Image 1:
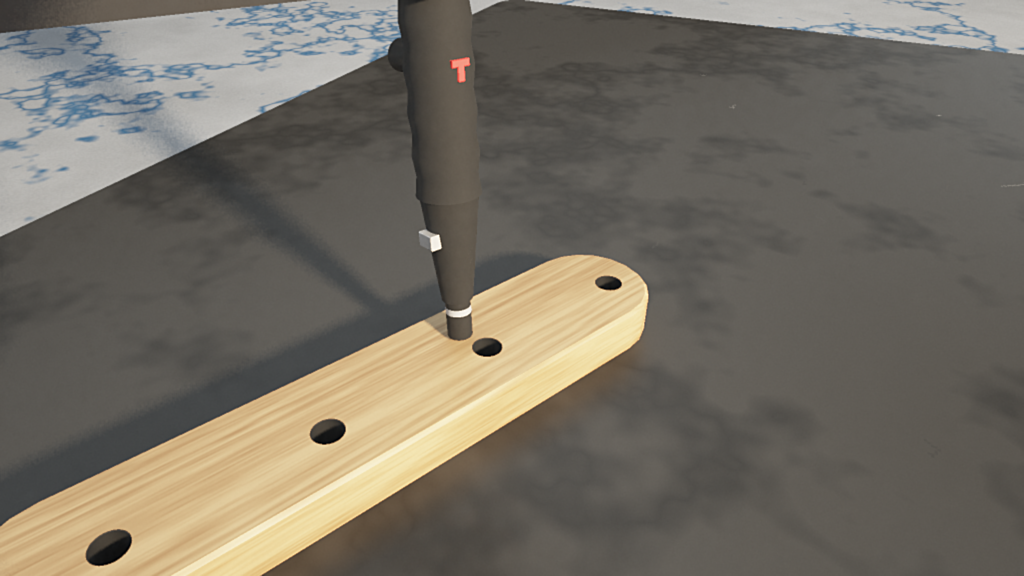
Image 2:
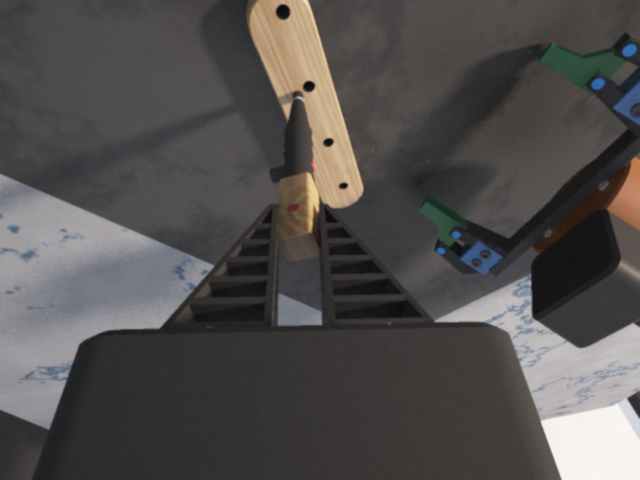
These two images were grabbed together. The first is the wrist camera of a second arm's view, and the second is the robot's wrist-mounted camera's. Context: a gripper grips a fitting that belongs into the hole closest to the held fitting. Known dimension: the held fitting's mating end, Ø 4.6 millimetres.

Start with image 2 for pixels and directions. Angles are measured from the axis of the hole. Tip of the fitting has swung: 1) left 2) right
2
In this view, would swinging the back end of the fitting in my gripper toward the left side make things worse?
Yes
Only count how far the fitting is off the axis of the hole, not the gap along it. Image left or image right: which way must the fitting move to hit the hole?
Image right
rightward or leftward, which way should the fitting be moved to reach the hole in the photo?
rightward
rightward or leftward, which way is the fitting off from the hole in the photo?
leftward
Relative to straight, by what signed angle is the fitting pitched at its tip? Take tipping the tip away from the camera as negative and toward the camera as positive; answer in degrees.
-2°
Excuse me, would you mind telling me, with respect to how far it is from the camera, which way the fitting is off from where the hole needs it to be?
Too far from the camera
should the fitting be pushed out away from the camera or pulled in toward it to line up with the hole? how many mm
pulled in toward the camera, 2 mm
